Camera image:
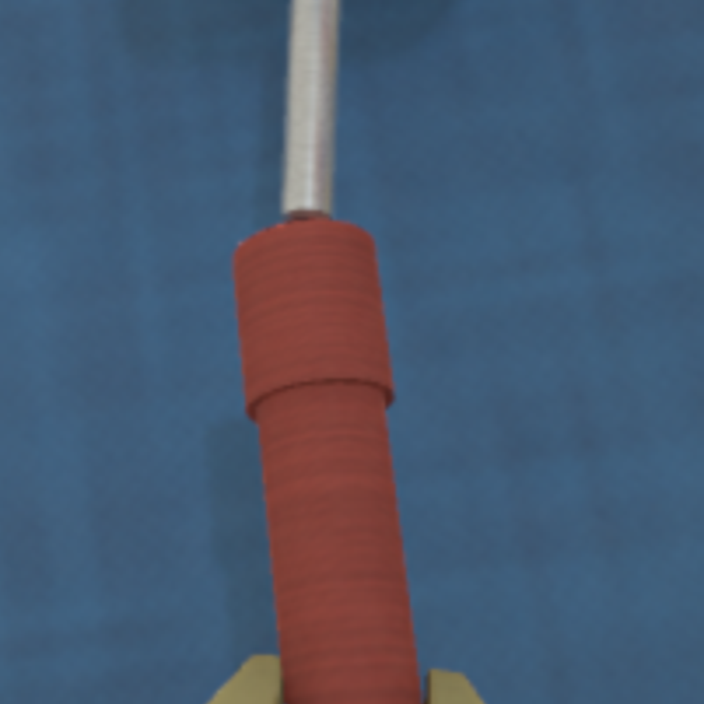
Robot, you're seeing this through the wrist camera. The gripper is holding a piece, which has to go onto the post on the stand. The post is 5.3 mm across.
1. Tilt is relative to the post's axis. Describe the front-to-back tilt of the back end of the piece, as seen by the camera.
Leaning toward the camera
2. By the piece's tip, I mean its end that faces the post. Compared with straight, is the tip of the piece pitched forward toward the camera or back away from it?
The tip is pitched back away from the camera.
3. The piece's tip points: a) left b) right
a
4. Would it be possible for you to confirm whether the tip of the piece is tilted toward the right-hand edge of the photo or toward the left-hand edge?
It is tilted toward the left-hand edge.
